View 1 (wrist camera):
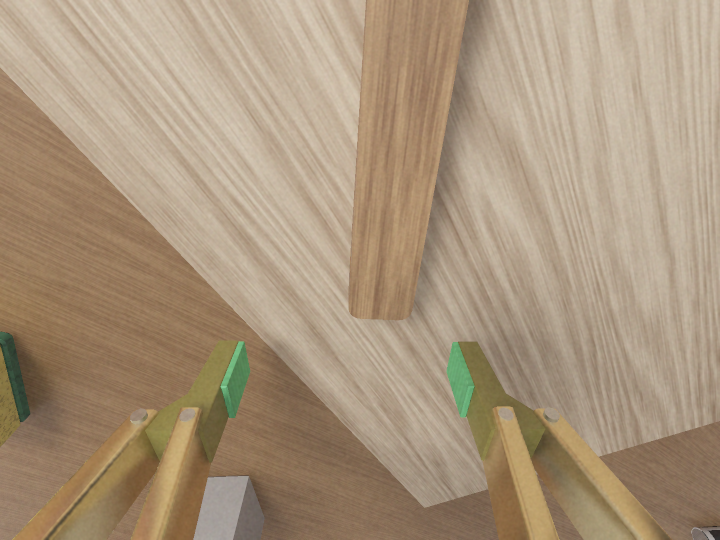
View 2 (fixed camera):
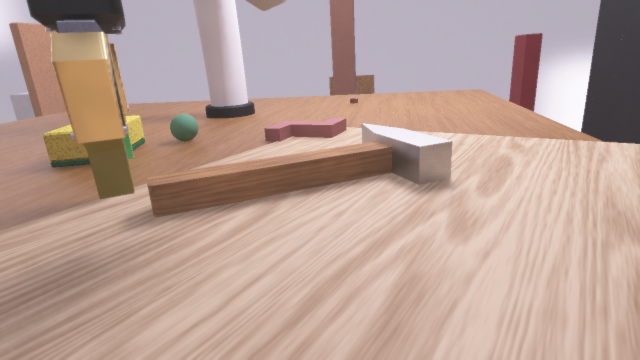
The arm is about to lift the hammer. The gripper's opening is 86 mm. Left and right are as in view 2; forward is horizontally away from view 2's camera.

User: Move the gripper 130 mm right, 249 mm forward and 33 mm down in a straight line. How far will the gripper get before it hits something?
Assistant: About 46 mm
